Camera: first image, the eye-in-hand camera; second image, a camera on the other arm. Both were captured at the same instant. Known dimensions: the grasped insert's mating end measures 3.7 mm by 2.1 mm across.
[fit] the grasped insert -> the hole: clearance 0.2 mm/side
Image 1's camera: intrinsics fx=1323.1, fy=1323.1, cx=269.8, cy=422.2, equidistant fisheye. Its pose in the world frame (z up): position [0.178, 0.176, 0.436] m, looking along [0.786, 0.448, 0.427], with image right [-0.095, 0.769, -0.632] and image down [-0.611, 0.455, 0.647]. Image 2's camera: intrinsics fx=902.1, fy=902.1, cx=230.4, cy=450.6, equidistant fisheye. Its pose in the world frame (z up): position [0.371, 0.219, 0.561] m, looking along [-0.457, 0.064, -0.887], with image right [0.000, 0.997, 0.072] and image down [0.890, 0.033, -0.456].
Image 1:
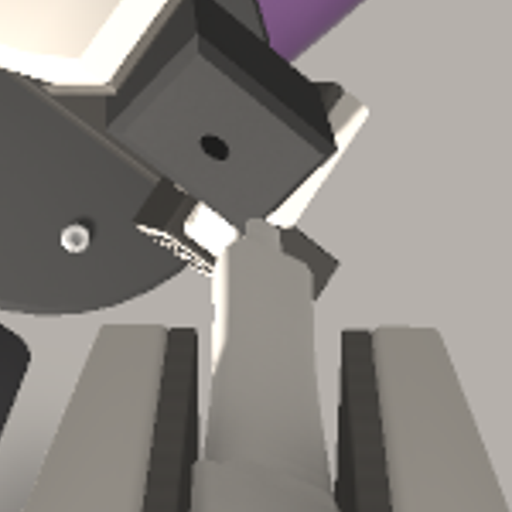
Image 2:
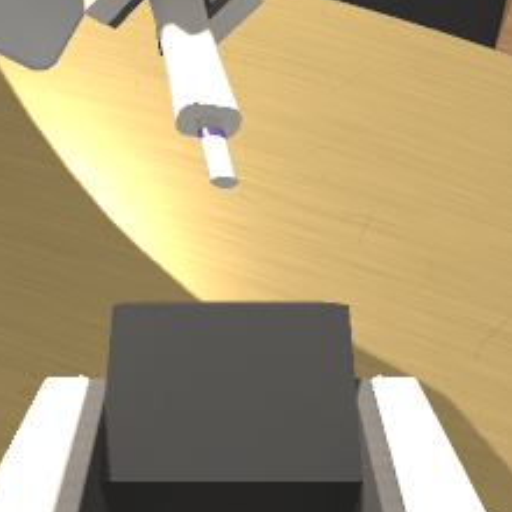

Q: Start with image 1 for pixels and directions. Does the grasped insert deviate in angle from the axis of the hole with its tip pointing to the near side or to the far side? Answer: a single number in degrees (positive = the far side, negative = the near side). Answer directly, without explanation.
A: +10
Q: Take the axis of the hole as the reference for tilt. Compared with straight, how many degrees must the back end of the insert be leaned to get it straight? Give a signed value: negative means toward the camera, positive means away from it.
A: +10°
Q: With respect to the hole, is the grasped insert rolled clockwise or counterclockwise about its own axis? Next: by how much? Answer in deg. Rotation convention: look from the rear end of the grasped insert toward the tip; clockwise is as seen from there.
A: counterclockwise, 18°
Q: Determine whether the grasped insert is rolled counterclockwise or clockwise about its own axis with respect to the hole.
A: counterclockwise
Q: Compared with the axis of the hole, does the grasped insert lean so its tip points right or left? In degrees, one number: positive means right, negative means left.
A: +4
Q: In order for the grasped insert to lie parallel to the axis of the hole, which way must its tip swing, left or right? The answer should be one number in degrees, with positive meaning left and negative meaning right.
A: +4
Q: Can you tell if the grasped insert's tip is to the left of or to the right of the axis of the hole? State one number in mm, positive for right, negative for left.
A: +4
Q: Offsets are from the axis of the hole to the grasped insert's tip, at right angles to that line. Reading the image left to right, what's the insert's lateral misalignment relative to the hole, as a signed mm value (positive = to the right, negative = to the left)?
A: +4 mm
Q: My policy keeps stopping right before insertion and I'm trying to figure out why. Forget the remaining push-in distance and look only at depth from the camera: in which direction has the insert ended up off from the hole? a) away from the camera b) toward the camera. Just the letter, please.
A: b
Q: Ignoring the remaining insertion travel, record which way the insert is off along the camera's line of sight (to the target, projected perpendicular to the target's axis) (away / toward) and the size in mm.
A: Toward, 3 mm
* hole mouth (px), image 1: [215, 147]
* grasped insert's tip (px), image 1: [262, 229]
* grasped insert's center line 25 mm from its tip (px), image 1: [264, 335]
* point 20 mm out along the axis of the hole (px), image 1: [226, 231]
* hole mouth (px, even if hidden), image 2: [225, 333]
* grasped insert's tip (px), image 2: [224, 182]
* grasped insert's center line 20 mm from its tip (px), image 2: [200, 89]
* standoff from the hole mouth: 26 mm
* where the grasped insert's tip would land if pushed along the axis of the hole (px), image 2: [223, 359]
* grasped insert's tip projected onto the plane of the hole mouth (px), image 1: [242, 117]
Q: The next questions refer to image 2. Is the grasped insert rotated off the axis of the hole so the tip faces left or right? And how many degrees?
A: right, 10°
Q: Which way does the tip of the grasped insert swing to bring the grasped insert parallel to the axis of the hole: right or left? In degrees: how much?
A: left, 10°
